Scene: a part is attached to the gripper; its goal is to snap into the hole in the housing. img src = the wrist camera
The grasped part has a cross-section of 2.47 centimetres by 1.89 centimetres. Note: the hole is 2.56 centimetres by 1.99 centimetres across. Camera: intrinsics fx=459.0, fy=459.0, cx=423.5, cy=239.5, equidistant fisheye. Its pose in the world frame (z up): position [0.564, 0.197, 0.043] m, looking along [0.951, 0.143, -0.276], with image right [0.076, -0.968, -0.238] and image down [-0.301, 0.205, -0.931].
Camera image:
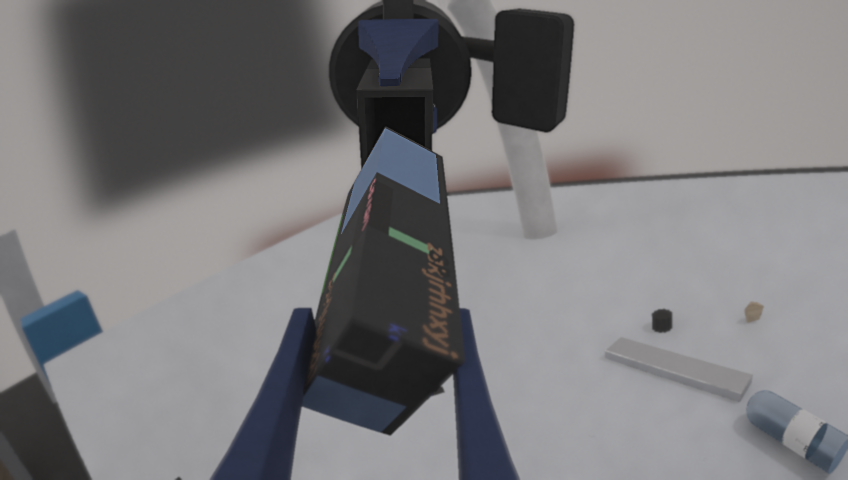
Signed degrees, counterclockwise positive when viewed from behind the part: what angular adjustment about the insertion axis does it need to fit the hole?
+30.0
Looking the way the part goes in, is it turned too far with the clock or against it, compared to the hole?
With it
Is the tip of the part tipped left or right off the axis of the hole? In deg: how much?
0.0°
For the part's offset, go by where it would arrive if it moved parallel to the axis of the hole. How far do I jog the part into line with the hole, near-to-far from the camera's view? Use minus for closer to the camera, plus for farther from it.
-4.4 mm
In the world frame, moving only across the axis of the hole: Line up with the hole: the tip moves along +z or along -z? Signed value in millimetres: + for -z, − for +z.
-4.3
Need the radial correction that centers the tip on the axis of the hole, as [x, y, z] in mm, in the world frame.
[-1.3, -0.6, 4.3]
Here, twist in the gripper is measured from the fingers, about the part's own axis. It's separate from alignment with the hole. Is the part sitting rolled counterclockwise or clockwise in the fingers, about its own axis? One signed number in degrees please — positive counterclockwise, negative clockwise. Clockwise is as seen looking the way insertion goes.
-30.0
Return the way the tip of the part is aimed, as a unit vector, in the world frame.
[0.96, 0.01, 0.29]
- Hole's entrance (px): [395, 133]
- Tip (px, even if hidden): [394, 174]
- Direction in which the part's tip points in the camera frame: [-0.01, -0.56, 0.83]
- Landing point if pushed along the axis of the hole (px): [397, 145]
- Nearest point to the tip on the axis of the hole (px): [392, 160]
